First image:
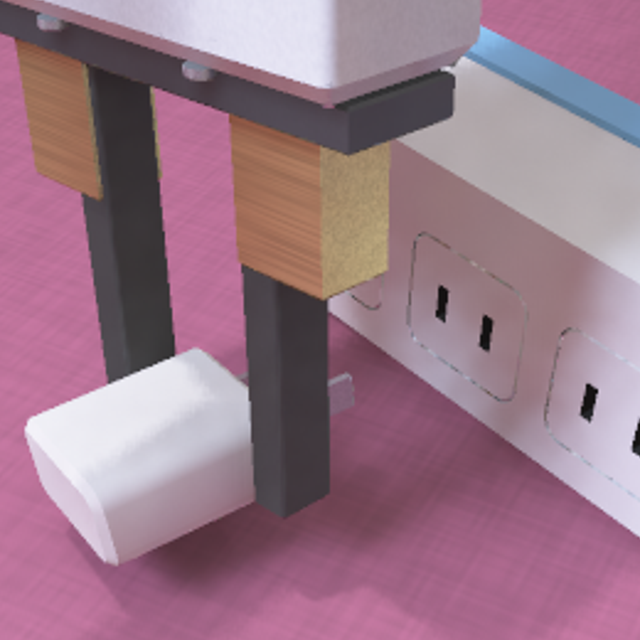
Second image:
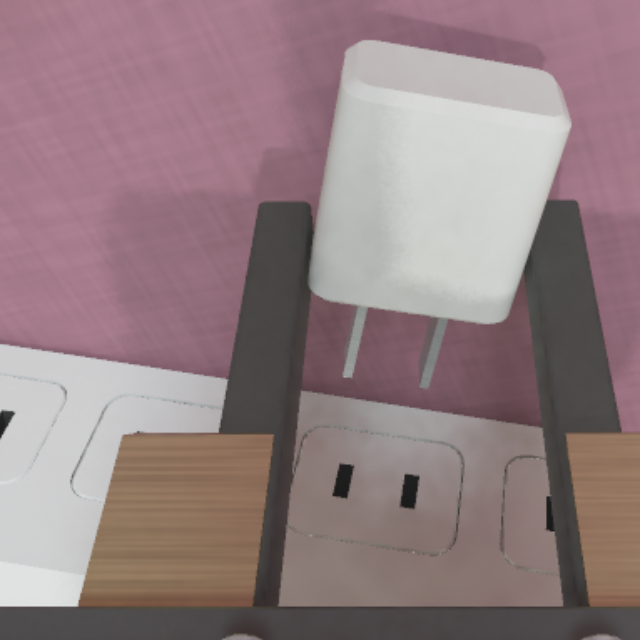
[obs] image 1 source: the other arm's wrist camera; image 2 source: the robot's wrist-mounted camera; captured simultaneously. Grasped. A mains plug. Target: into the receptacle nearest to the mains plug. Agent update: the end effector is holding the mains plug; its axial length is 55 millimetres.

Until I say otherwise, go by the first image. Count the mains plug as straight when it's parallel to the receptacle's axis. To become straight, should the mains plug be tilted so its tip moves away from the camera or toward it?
It should be tilted so its tip moves away from the camera.
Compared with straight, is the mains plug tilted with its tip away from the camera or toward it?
It's tilted with its tip toward the camera.
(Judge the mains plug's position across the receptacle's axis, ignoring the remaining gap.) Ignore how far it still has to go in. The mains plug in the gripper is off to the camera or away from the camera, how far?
To the camera, 1.5 mm.
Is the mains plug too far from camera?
No
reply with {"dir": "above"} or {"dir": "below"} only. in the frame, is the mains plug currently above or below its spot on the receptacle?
{"dir": "above"}
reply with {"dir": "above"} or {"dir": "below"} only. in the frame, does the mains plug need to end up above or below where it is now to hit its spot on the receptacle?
{"dir": "below"}
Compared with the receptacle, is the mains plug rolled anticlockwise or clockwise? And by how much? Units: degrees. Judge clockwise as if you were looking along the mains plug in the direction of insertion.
7° anticlockwise
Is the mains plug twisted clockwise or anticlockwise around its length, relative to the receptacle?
anticlockwise
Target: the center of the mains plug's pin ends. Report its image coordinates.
(333, 373)
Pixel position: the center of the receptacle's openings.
(463, 318)
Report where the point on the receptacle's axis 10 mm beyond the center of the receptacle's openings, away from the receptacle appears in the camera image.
(426, 336)
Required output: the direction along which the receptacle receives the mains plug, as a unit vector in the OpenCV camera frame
[0.78, -0.45, 0.43]
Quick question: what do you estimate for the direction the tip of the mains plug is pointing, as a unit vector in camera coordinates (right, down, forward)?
[0.84, -0.44, 0.32]
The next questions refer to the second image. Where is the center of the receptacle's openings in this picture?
(376, 485)
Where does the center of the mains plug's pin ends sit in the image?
(385, 371)
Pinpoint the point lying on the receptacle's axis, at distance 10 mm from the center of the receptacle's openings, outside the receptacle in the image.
(379, 452)
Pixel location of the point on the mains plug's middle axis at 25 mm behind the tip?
(415, 252)
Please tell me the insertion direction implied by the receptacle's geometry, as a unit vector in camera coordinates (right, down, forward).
[-0.08, 0.77, 0.63]
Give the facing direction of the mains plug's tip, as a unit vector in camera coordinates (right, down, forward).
[-0.19, 0.80, 0.57]
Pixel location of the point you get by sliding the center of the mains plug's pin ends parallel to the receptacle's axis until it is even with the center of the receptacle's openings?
(373, 493)
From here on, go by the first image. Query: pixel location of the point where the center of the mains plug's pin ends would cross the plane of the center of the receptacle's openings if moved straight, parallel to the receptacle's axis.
(466, 311)
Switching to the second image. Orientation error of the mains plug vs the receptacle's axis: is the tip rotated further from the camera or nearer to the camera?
nearer
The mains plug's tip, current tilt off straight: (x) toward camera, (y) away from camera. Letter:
x
